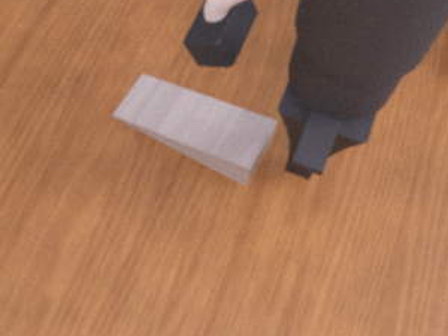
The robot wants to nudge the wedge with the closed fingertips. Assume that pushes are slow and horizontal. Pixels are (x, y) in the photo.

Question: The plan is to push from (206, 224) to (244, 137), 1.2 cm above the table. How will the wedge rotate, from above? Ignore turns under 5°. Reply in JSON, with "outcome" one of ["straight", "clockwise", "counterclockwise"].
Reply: {"outcome": "counterclockwise"}
